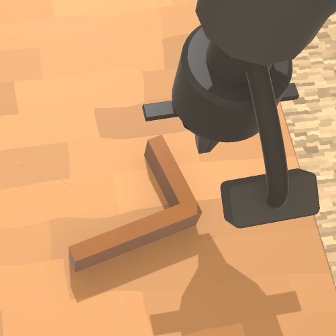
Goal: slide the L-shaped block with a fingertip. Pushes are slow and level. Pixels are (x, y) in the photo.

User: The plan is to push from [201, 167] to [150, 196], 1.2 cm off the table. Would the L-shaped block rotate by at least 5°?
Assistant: Yes.
